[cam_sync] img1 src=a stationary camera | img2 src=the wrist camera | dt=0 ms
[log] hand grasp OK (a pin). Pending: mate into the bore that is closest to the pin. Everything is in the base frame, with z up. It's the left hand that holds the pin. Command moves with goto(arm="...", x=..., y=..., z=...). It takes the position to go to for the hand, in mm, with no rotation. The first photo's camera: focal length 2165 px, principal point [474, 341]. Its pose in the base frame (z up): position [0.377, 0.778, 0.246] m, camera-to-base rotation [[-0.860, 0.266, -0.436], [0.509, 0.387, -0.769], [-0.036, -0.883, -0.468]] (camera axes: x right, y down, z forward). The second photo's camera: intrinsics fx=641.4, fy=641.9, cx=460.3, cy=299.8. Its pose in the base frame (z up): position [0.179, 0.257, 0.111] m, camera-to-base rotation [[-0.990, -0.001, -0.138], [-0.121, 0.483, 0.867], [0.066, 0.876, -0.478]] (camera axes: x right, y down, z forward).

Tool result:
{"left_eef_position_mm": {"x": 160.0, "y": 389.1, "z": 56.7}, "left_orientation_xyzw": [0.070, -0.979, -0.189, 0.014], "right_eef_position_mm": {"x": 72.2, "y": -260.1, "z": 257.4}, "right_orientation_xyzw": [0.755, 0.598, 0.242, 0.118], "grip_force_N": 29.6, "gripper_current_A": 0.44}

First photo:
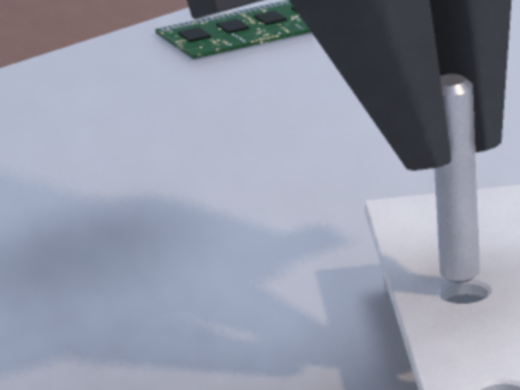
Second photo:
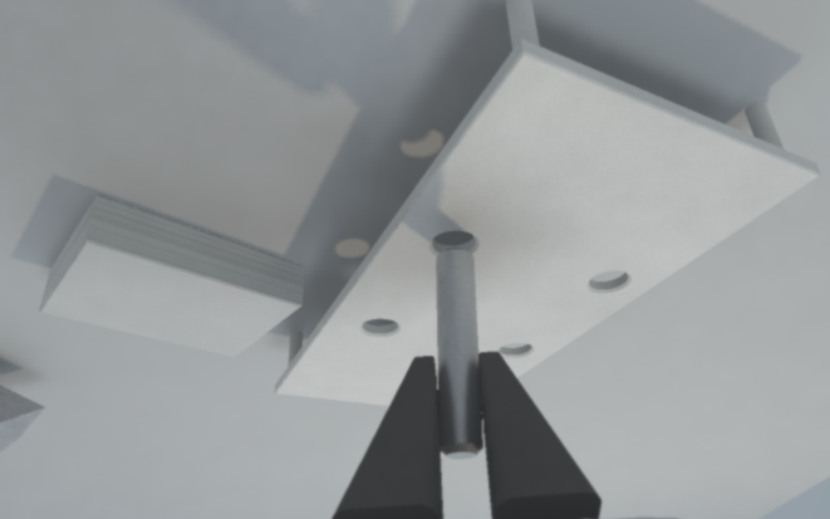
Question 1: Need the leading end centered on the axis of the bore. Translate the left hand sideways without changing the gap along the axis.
goto(arm="left", x=159.8, y=390.4, z=56.7)
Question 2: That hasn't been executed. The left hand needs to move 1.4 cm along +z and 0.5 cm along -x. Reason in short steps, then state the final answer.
Now at {"x": 160.0, "y": 389.1, "z": 56.7}
Move by {"x": -5.0, "y": 0.0, "z": 14.0}
x: 160.0 - 5.0 = 155.0
y: 389.1 + 0.0 = 389.1
z: 56.7 + 14.0 = 70.7
Answer: goto(arm="left", x=155.0, y=389.1, z=70.7)
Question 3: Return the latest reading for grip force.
29.6 N
